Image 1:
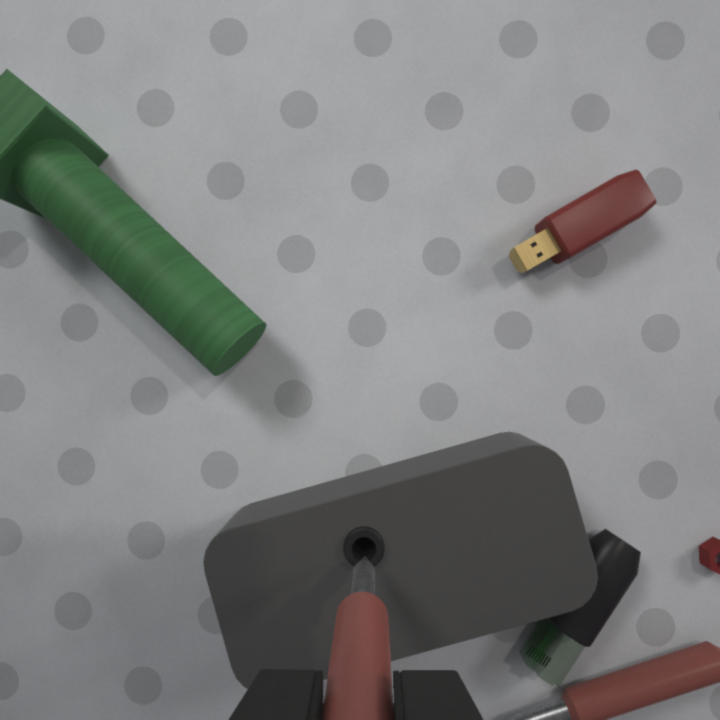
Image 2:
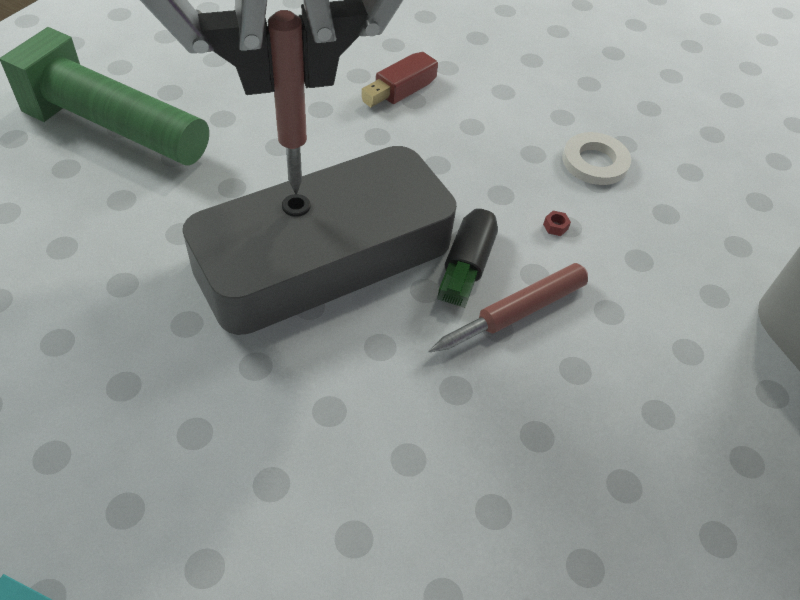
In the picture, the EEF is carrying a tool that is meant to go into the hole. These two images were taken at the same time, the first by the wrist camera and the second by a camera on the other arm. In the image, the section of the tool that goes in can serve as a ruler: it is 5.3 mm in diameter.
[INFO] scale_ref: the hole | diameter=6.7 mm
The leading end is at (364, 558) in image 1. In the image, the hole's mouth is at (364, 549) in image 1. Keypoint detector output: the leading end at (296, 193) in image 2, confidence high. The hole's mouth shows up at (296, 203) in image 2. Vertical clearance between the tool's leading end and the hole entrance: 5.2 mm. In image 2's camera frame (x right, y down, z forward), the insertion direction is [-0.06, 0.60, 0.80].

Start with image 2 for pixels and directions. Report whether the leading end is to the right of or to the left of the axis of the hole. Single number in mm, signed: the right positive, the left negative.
0.3
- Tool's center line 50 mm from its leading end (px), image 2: (288, 86)
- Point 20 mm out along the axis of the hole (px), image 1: (362, 585)
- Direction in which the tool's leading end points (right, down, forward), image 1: [0.02, 0.00, 1.00]
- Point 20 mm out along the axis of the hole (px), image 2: (293, 165)
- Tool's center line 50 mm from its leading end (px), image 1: (358, 702)
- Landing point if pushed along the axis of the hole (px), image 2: (296, 203)

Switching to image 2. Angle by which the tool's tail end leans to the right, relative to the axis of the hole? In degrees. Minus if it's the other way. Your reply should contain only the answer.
0
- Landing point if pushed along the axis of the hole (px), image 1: (364, 549)
